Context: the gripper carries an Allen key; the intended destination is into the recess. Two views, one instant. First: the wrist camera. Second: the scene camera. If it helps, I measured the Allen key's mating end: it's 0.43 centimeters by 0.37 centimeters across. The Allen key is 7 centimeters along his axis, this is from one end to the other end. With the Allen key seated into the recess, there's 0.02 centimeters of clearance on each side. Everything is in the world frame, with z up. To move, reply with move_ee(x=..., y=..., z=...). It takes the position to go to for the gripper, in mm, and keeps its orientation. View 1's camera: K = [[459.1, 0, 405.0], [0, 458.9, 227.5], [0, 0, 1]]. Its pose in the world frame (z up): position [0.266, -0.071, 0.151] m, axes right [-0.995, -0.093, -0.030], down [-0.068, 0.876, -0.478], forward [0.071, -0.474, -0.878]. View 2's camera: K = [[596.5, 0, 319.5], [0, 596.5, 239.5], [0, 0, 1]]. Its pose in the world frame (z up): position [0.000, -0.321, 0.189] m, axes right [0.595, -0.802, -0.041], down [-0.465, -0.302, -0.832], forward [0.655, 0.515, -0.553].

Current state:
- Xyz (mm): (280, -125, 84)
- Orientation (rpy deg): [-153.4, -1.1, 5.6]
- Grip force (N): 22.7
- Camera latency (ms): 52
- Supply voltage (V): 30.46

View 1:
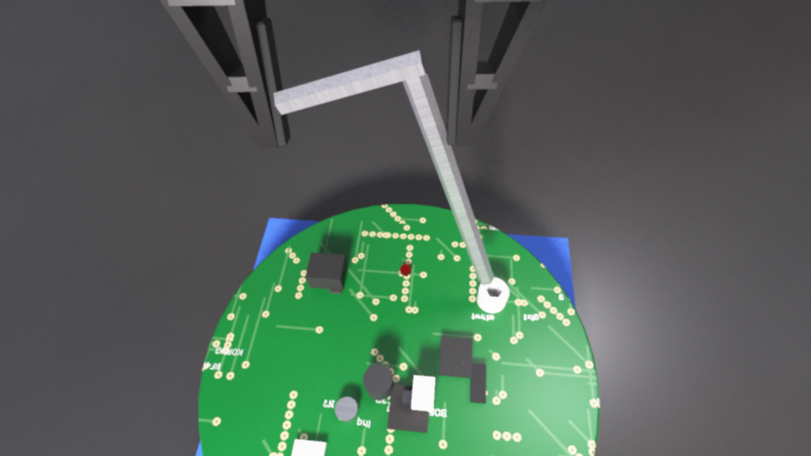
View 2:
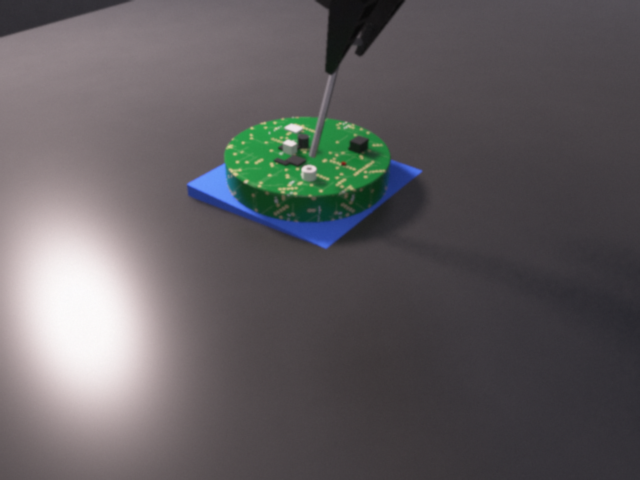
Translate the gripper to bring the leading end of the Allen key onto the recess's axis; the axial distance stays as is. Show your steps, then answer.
Now at (280, -125, 84)
Move by (-3, 0, 0)
x: 280 - 3 = 277
y: -125 + 0 = -125
z: 84 + 0 = 84
=> move_ee(x=277, y=-125, z=84)
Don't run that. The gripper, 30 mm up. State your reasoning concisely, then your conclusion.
Now at (280, -125, 84)
Move by (0, 0, 30)
x: 280 + 0 = 280
y: -125 + 0 = -125
z: 84 + 30 = 114
=> move_ee(x=280, y=-125, z=114)
